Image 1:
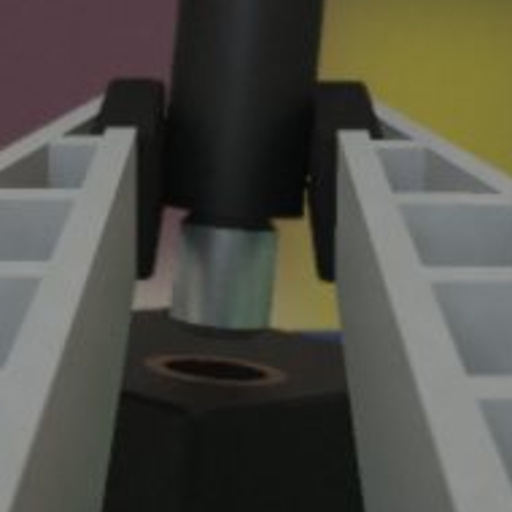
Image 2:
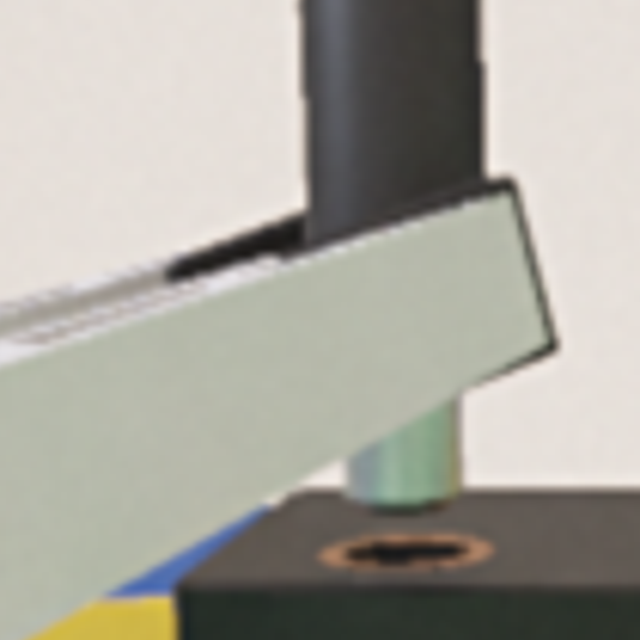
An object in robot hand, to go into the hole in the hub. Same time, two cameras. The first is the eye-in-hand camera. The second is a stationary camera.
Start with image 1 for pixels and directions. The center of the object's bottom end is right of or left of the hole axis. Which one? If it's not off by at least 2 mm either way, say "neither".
neither
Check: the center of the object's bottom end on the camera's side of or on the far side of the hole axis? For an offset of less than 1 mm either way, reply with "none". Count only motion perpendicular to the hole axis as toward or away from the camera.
none
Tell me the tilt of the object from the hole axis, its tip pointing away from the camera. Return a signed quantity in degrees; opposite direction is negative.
0
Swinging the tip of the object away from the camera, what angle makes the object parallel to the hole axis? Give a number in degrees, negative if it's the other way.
0
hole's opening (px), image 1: [215, 370]
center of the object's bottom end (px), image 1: [218, 334]
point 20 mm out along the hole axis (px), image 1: [234, 192]
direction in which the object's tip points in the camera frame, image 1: [-0.10, 0.99, -0.01]
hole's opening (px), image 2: [406, 552]
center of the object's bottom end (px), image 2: [404, 508]
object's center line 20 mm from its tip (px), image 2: [398, 284]
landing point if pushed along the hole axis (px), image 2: [405, 552]
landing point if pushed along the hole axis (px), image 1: [214, 369]
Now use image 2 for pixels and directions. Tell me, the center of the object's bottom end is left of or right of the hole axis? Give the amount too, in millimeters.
0.1 mm left
